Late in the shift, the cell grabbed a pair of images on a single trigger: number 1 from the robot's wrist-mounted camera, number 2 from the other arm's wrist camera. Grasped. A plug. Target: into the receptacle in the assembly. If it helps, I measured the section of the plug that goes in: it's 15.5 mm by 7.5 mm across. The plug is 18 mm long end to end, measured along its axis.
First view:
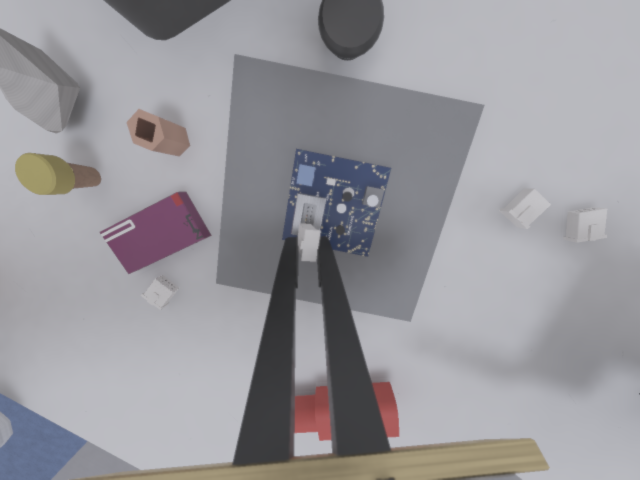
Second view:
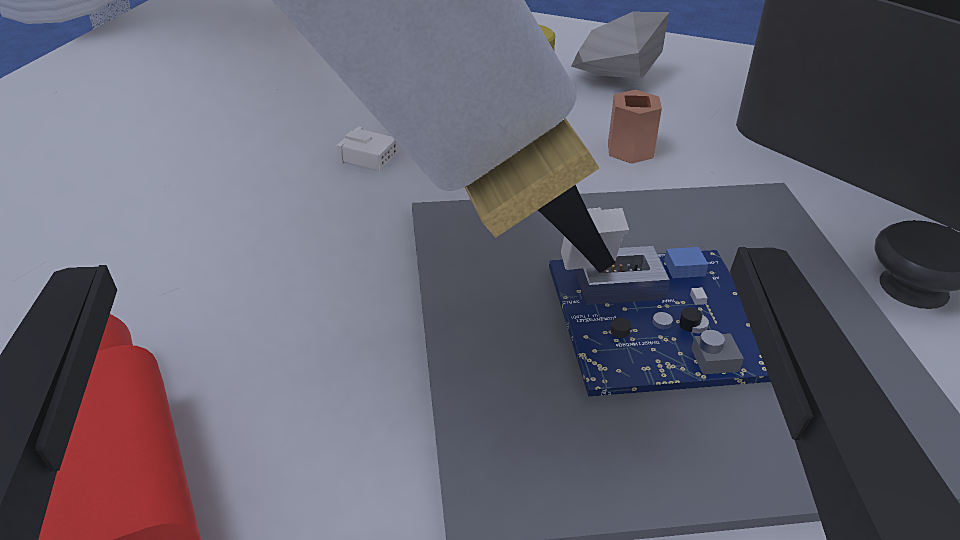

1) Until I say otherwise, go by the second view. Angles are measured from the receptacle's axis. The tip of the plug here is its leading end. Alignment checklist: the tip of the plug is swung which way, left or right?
left
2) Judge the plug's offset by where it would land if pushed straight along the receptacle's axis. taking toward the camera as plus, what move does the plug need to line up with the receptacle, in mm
-3 mm
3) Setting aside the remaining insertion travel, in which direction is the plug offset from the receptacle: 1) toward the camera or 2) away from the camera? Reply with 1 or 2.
1
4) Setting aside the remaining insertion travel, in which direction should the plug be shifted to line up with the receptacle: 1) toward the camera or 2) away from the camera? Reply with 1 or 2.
2
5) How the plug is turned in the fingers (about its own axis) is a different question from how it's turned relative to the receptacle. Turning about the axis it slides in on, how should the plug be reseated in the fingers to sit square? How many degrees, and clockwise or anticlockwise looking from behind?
9 degrees anticlockwise
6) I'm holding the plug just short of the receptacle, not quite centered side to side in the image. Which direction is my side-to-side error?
Leftward.
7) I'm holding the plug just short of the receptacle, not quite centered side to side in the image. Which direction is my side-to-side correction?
Rightward.
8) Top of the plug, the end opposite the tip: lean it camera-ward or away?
Away
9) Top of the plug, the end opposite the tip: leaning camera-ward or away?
Camera-ward
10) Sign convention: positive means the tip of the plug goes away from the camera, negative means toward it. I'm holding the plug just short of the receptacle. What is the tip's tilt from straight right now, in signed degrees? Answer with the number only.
17
